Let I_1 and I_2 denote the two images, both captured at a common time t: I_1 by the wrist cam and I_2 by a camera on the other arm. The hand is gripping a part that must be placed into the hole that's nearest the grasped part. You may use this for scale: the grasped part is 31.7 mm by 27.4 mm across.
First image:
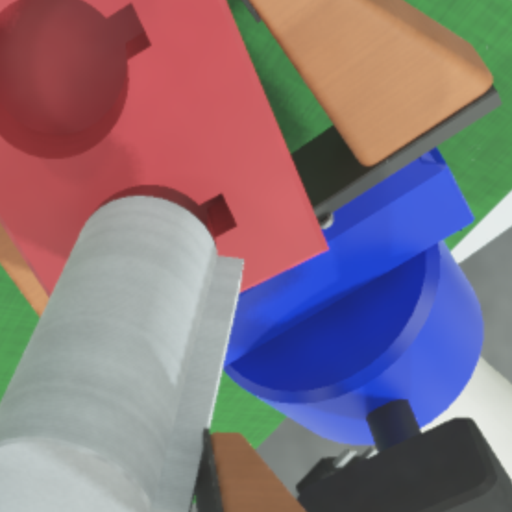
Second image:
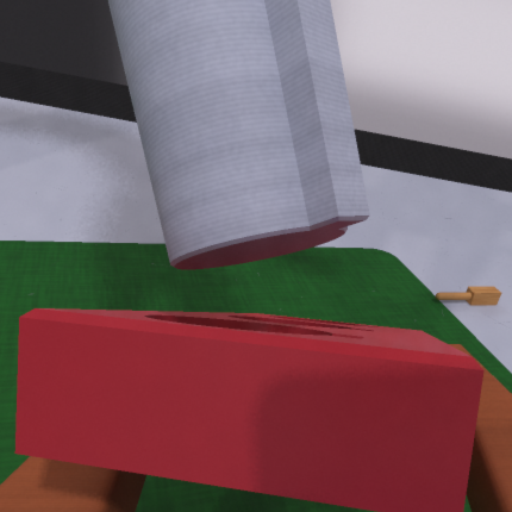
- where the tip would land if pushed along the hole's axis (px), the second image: [254, 325]
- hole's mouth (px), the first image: [147, 253]
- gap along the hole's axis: 11 mm

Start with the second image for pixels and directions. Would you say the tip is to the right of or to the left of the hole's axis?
right

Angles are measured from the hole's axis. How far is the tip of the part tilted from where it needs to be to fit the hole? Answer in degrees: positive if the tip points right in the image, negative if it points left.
+17°

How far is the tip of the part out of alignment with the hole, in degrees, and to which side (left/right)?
17 degrees, right
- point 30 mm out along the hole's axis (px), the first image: [153, 320]

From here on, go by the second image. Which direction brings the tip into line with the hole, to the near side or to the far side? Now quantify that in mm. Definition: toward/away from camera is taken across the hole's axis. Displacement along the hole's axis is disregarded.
near side, 3 mm

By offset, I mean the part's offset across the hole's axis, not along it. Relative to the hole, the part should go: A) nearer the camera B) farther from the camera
A
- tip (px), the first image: [147, 260]
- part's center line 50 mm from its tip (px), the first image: [80, 447]
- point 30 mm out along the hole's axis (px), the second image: [259, 115]
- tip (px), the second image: [260, 250]
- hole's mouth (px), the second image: [241, 324]
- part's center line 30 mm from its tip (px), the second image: [216, 44]
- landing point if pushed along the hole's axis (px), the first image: [145, 237]
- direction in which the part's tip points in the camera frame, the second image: [0.20, 0.97, 0.13]

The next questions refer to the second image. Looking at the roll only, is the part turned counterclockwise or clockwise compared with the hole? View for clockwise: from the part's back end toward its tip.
clockwise
